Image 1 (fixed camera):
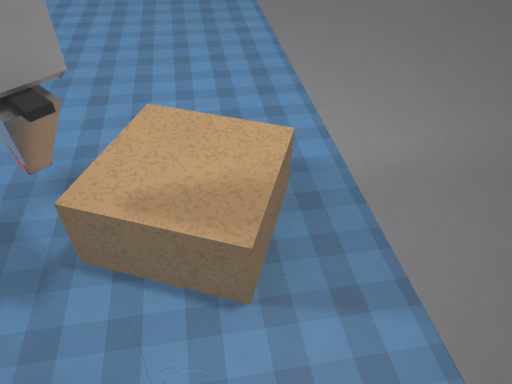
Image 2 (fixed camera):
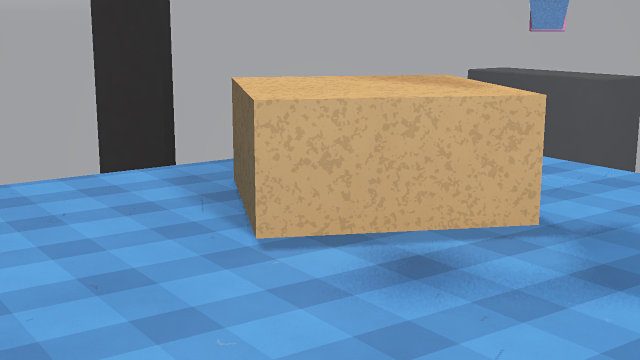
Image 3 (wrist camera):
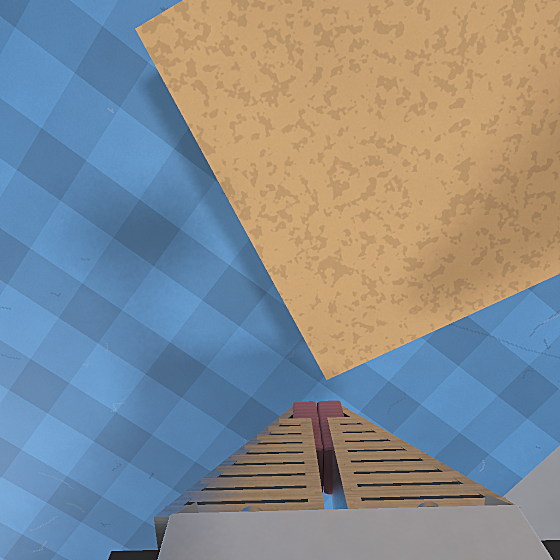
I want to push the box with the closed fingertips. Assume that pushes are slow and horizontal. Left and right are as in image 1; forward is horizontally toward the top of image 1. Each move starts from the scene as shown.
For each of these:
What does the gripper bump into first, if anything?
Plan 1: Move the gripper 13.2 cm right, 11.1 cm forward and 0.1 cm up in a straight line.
Nothing
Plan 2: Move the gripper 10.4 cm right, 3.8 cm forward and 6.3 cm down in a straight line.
The box
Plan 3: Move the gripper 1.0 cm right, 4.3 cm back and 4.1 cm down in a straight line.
Nothing
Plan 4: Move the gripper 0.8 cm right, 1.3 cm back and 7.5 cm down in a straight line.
The box
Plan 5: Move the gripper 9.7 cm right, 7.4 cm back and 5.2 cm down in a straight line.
Nothing
